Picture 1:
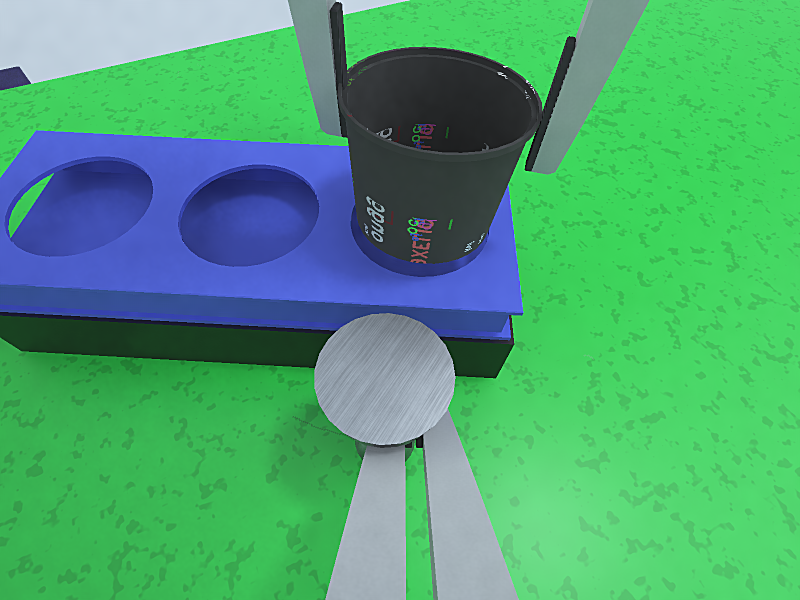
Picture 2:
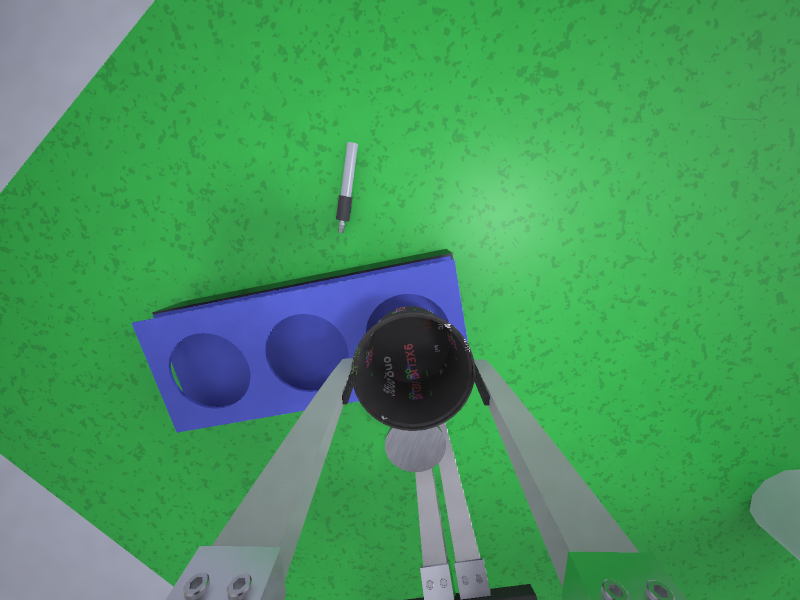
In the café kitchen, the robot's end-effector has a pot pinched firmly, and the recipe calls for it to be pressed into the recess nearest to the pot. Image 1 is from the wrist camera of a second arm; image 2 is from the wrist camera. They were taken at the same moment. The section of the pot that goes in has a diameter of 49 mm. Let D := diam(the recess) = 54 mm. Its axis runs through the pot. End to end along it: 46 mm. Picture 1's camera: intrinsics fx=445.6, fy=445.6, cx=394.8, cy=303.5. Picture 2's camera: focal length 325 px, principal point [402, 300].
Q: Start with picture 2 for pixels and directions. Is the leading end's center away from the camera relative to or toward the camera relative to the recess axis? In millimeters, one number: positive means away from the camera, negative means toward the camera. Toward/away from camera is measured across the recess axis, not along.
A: 3.8

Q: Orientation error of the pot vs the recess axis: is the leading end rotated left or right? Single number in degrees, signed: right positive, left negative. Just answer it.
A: -1

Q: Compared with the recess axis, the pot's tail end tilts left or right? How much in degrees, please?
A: 1° right

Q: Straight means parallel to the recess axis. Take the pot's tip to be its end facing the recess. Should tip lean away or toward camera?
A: toward

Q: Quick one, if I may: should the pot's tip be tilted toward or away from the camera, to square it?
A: Toward

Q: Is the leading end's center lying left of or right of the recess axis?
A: right

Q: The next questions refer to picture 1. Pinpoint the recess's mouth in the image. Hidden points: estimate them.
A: [420, 220]

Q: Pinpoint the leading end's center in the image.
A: [423, 214]

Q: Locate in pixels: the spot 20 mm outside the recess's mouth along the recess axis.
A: [423, 181]

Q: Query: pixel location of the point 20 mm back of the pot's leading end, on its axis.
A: [429, 168]

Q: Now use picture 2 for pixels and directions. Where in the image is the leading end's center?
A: [410, 345]

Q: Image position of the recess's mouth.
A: [408, 335]

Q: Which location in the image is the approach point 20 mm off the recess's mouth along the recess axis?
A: [408, 347]

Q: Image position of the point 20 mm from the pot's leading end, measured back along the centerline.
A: [411, 355]

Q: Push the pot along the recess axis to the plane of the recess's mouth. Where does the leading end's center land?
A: [410, 341]

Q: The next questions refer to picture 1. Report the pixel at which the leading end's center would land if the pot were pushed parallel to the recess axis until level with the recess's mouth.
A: [421, 228]

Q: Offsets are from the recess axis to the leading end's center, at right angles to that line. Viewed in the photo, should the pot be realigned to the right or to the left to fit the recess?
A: Left

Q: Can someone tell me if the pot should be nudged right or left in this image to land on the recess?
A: It should be nudged left.
